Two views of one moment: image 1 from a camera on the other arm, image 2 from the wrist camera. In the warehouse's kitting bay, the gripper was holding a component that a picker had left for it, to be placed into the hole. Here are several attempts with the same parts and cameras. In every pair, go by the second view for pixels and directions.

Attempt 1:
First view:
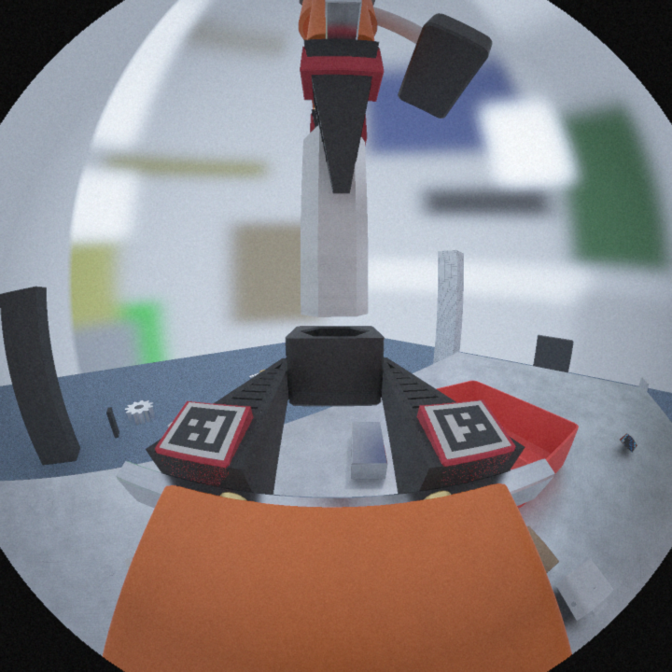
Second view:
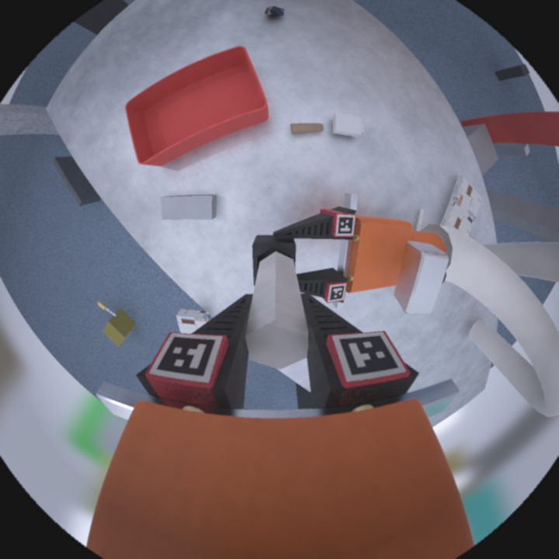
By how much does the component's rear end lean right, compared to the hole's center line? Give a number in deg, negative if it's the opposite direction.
0.0
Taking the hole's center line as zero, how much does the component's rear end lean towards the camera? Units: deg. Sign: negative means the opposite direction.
0.0
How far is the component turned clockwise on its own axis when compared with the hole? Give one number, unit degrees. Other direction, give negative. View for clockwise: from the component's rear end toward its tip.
-4.6
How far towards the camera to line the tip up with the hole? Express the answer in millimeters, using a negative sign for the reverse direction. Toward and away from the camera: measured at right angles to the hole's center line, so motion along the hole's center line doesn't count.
0
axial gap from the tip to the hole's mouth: 6 mm

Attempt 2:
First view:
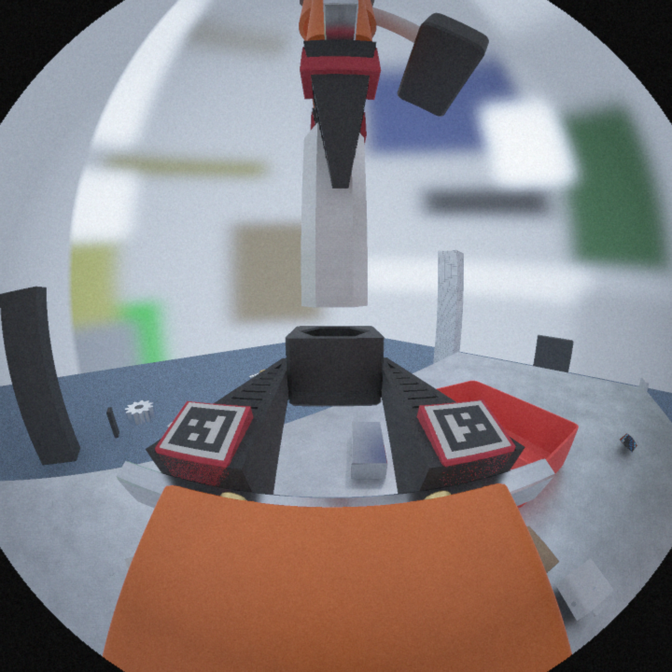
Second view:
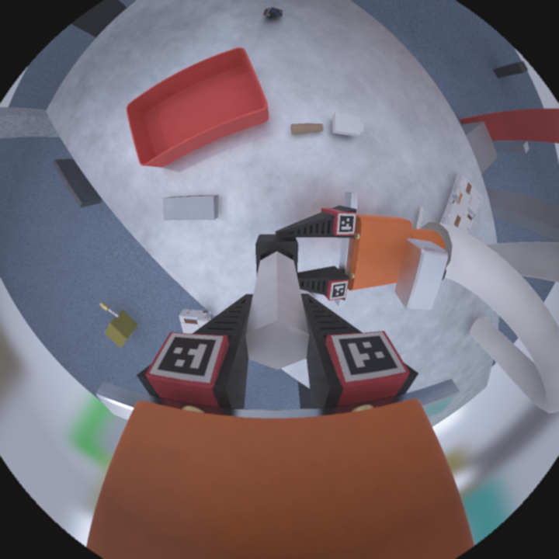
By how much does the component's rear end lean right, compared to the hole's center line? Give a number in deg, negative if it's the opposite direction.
0.0
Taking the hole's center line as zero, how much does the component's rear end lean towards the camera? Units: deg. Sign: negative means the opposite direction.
0.0
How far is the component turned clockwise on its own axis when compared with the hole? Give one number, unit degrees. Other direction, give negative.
0.0
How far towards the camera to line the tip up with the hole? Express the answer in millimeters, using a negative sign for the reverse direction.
0
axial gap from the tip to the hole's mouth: 9 mm

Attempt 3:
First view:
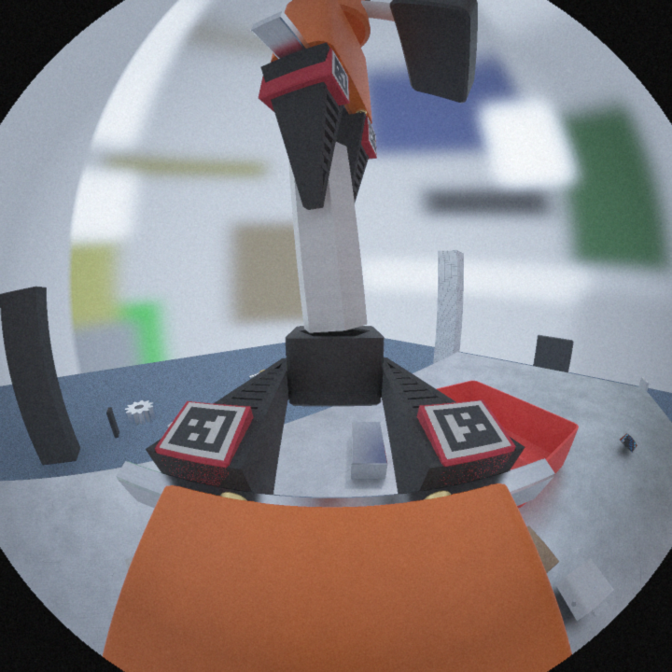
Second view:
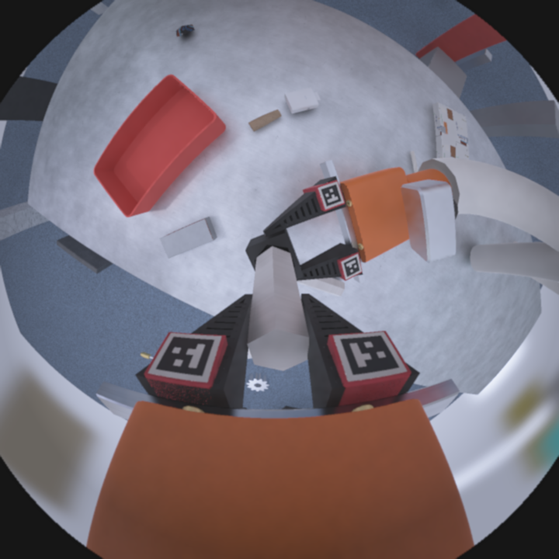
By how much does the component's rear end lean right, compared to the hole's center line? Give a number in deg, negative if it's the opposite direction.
+2.0
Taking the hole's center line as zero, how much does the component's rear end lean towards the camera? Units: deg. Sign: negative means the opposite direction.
-5.3
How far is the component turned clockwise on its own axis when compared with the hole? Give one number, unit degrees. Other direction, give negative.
+14.5
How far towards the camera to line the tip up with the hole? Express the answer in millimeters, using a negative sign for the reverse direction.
0
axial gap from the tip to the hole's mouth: 2 mm

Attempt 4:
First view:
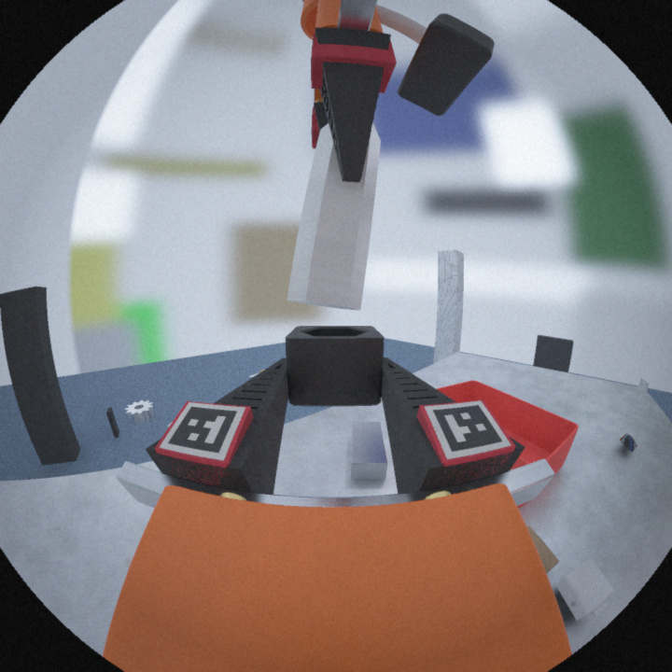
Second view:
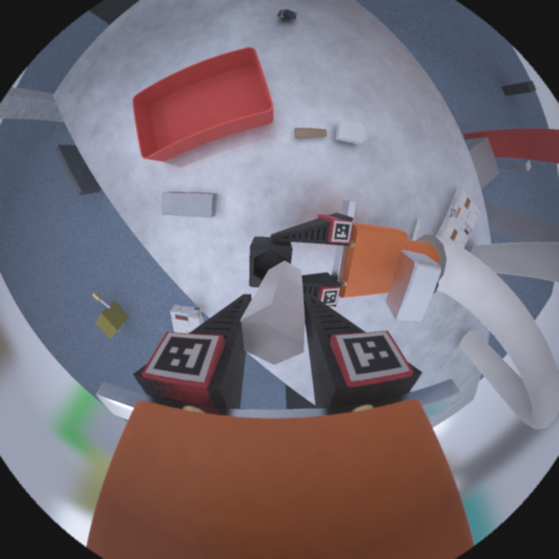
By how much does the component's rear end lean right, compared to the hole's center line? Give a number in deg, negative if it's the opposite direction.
-5.5
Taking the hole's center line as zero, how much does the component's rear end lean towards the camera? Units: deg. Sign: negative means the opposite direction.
+8.7
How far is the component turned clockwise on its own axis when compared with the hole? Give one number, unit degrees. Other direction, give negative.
-6.1
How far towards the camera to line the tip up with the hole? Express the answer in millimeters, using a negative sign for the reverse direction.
+4
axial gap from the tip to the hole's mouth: 10 mm

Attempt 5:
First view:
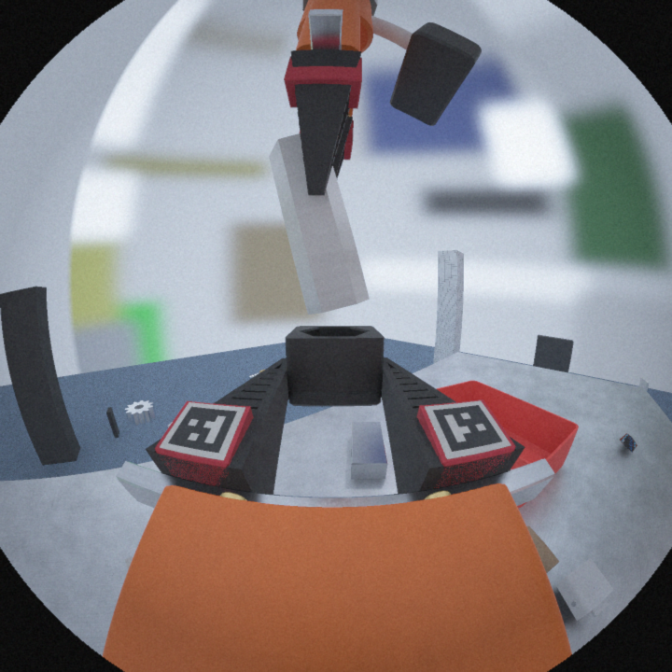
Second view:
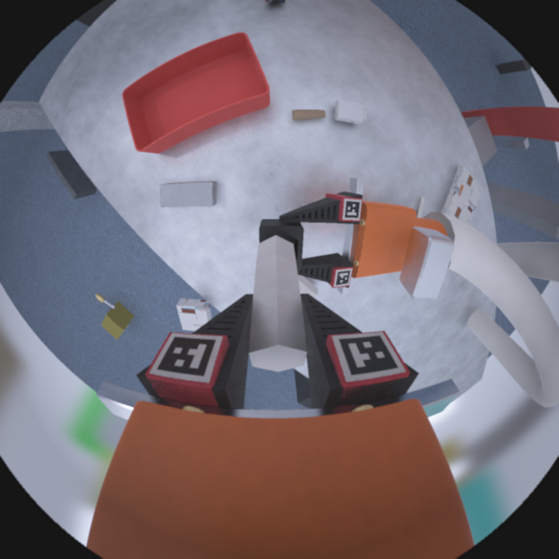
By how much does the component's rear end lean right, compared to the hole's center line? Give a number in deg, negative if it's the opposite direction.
-1.3
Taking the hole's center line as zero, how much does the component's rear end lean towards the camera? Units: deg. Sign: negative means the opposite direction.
-14.1
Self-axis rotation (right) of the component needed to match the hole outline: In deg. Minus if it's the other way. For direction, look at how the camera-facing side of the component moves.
+0.5
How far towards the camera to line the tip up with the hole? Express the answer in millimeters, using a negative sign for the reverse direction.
-2
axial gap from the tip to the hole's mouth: 9 mm

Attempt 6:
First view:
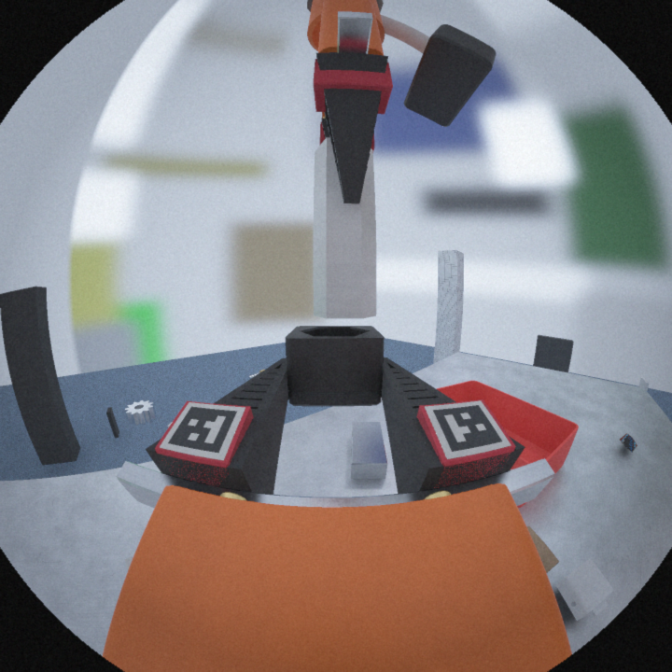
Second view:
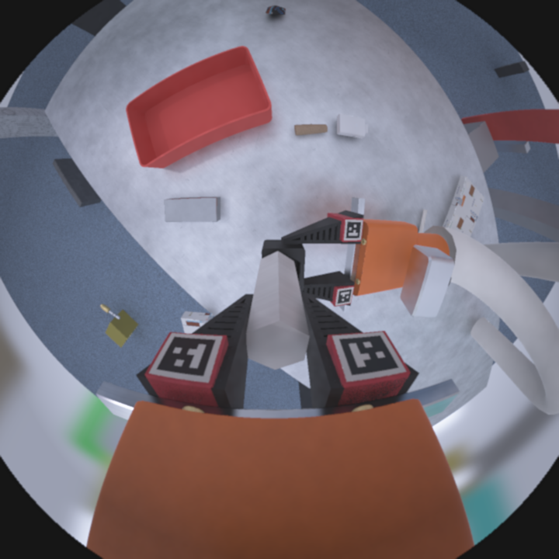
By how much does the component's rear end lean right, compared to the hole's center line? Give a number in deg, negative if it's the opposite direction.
0.0
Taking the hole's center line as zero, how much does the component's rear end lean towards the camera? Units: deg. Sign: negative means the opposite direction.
0.0
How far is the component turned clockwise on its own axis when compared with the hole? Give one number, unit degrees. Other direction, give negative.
+4.0
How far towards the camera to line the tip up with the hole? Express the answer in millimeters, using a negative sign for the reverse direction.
-4
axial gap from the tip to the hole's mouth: 5 mm
